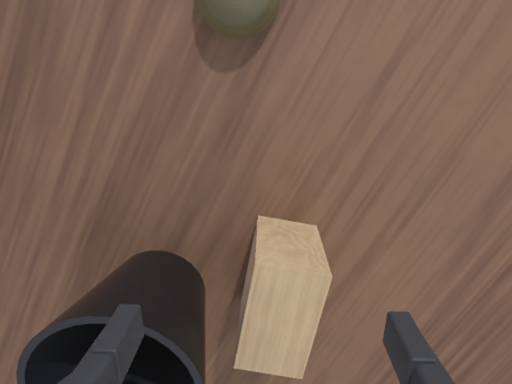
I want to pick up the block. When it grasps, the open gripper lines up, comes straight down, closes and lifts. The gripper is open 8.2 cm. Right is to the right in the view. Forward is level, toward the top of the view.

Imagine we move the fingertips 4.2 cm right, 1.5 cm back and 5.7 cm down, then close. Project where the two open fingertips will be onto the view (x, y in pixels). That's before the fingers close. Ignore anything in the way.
[265, 269] and [430, 273]

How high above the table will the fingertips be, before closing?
3.4 cm

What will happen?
A finger hits the block on the way in.

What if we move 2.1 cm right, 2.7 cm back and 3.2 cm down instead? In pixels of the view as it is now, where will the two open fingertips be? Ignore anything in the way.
[218, 321] and [401, 326]

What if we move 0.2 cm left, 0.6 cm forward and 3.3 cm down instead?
[161, 255] and [355, 260]

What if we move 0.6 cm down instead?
[148, 308] and [378, 314]

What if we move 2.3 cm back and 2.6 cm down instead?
[168, 322] and [358, 327]

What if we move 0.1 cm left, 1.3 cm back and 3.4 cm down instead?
[170, 291] and [355, 296]

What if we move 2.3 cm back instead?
[149, 371] and [376, 378]
